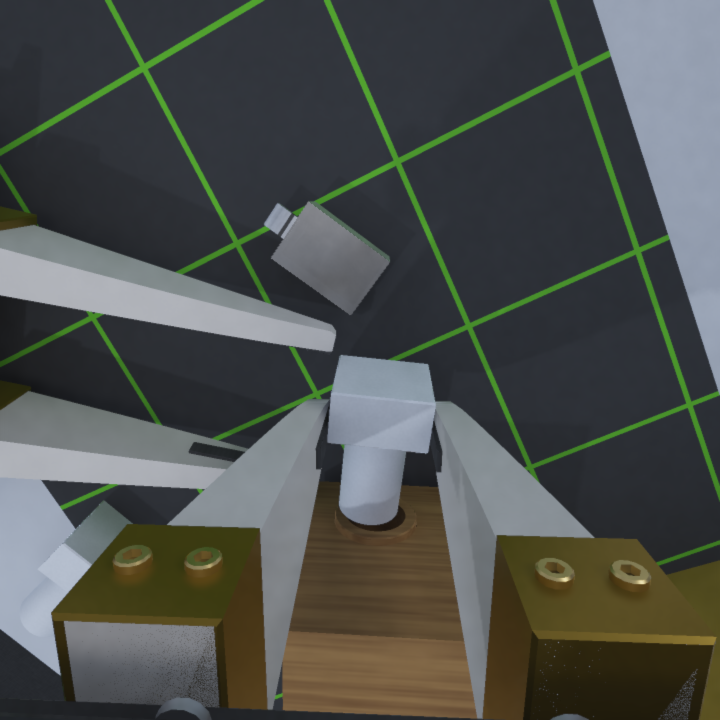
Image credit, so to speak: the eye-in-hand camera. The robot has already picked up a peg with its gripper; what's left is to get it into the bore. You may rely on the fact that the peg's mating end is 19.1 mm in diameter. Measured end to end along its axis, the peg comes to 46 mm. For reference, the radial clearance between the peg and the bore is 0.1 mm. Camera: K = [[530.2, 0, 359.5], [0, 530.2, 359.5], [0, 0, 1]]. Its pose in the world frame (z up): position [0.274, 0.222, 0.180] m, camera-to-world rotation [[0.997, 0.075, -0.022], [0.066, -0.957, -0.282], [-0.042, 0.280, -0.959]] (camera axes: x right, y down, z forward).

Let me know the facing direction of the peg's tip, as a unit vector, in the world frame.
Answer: [-0.03, -0.99, -0.10]

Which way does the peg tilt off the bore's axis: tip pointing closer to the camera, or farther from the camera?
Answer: Farther

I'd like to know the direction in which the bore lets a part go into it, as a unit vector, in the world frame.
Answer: [0.03, -1.00, 0.00]

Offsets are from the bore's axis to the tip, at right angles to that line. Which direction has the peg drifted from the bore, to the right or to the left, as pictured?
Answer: It has drifted to the left.

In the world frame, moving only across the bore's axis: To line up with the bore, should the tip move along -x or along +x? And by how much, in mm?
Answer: +x, 2.5 mm
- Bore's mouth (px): (375, 513)
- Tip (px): (368, 505)
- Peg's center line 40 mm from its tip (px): (381, 394)
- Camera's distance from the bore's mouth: 17.9 cm
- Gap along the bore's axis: 2.9 mm
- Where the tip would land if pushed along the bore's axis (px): (368, 513)
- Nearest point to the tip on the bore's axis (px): (376, 505)
